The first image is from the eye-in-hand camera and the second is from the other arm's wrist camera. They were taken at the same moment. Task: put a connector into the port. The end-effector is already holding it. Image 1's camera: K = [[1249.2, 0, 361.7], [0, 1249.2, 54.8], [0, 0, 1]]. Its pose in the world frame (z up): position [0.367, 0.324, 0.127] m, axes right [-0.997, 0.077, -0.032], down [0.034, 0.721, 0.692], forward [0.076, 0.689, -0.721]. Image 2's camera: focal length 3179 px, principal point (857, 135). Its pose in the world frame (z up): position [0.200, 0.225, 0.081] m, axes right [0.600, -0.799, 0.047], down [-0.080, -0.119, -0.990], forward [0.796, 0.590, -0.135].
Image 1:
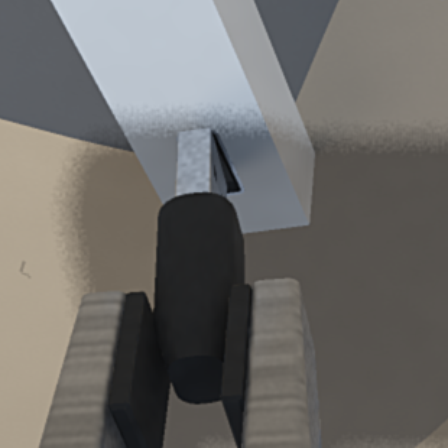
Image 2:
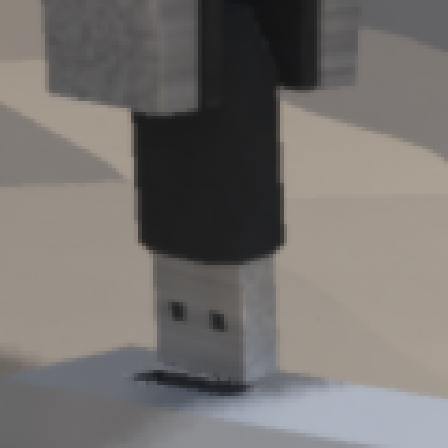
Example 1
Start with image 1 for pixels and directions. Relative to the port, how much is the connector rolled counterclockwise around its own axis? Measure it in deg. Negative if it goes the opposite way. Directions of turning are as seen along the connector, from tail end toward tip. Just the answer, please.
-7

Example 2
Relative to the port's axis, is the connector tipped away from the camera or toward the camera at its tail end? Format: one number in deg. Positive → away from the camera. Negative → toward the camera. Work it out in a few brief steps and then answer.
Tip at (202, 159)
30 mm back along its center line: (200, 344)
If it were straight, that would be at (171, 351)
The difference has a component of 9.2 px toward the camera
At about 4.7 px/mm, that's 9.2 / 4.7 = 2.0 mm
Its tail end leans asin(2.0 / 30) = 4° that way, so its tip points away from the camera
=> -4

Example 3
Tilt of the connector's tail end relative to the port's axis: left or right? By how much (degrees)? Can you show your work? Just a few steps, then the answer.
Tip at (202, 159)
30 mm back along its center line: (200, 344)
If it were straight, that would be at (171, 351)
The difference has a component of 27.7 px right
At about 8.57 px/mm, that's 27.7 / 8.57 = 3.2 mm
Its tail end leans asin(3.2 / 30) = 6° that way, so its tip points left
=> 6 degrees right

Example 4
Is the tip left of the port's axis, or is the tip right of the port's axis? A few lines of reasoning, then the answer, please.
Tip at (202, 159), port at (211, 164)
Gap along the axis ≈ 1.9 mm
Pushed straight in, it lands at (204, 149)
Its miss has a component of 9.0 px left
Scale that way ≈ 7.34 px/mm
Offset = 9.0 / 7.34 = 1.2 mm
=> left

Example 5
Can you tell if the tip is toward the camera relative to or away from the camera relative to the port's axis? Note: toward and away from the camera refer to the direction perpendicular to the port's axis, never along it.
toward

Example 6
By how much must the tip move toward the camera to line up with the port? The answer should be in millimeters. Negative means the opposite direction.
-3.0

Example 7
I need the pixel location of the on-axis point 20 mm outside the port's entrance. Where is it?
(192, 284)

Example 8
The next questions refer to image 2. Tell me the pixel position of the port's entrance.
(191, 382)

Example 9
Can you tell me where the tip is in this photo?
(218, 368)

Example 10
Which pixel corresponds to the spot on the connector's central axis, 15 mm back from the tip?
(210, 215)

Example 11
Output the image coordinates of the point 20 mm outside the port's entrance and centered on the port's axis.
(196, 175)

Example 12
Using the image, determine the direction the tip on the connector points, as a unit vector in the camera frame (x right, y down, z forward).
[0.00, 0.97, 0.25]

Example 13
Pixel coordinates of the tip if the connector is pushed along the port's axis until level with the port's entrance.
(217, 387)

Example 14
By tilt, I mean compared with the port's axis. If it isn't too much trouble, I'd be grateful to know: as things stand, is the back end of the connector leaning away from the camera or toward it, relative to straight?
Toward

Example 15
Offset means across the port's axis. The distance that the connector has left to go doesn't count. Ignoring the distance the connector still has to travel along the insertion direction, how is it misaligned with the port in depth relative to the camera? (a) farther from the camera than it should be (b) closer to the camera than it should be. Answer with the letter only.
b

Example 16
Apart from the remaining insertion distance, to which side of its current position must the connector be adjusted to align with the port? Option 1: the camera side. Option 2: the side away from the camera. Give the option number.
2
